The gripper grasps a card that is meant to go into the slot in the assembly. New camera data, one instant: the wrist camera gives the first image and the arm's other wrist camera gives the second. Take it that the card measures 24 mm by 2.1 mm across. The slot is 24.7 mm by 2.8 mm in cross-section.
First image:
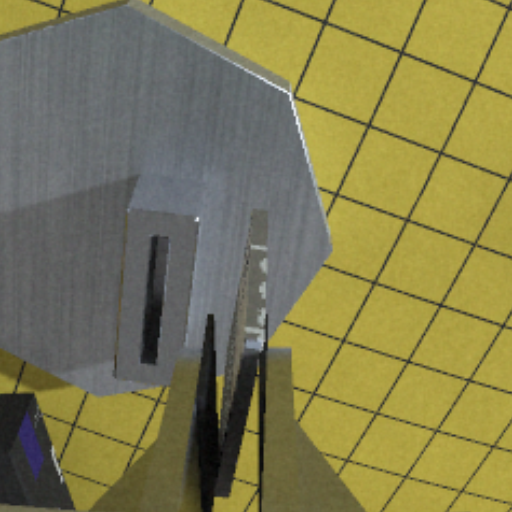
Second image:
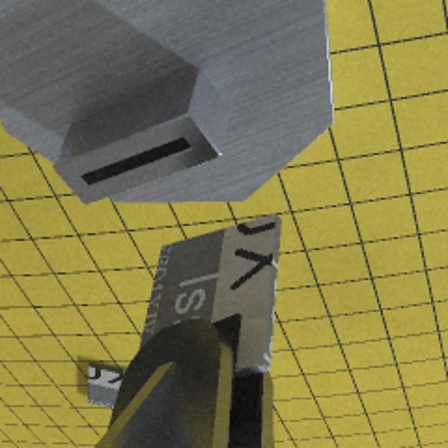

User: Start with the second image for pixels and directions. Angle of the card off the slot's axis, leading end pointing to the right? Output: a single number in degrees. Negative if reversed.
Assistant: 0
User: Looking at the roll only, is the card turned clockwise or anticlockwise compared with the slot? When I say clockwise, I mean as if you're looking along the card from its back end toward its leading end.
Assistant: Clockwise
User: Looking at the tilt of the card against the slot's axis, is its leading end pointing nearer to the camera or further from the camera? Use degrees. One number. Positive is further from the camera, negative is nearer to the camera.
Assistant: 0
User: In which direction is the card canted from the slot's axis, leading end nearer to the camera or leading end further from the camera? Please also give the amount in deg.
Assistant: 0 degrees
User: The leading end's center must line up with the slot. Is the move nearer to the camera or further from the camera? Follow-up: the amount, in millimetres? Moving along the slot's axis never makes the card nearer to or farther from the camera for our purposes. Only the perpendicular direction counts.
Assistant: Nearer, 1.5 mm
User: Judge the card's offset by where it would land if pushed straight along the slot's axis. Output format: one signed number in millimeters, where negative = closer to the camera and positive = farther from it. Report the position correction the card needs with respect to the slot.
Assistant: -1.5
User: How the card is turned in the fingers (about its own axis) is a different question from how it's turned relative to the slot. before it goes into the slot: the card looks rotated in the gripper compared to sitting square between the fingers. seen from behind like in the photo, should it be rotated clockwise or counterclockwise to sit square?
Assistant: counterclockwise
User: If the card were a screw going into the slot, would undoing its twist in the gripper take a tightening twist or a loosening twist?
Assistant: It would take a loosening twist of 10 degrees.
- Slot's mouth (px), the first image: (153, 304)
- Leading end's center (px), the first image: (246, 283)
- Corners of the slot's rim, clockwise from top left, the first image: (151, 236), (169, 238), (156, 366), (139, 364)
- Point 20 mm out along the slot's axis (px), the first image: (136, 377)
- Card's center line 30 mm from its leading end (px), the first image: (237, 413)
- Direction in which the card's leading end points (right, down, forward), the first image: [0.09, -0.31, 0.95]
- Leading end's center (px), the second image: (220, 233)
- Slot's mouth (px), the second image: (133, 163)
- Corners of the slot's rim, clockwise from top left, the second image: (79, 176), (182, 138), (191, 148), (88, 186)
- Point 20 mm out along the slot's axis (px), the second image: (109, 240)
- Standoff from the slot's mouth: 10.8 mm
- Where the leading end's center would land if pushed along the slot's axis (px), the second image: (226, 192)
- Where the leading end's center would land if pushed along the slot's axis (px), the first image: (248, 247)
